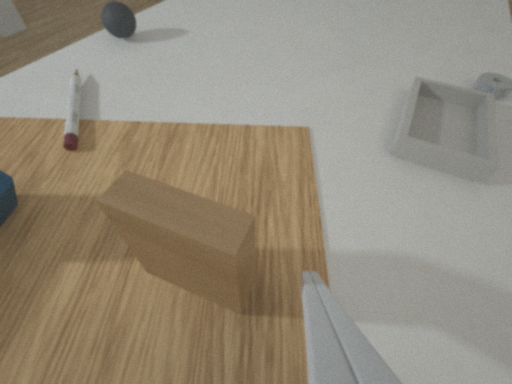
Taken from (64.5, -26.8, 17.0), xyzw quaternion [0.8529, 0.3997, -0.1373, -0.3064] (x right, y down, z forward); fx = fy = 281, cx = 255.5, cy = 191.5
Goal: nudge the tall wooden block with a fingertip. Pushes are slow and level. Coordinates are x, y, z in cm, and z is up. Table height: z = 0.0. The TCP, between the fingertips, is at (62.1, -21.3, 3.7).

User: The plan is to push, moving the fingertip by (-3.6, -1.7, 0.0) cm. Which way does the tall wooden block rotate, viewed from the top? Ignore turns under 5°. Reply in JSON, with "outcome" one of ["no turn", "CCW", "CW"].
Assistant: {"outcome": "CCW"}
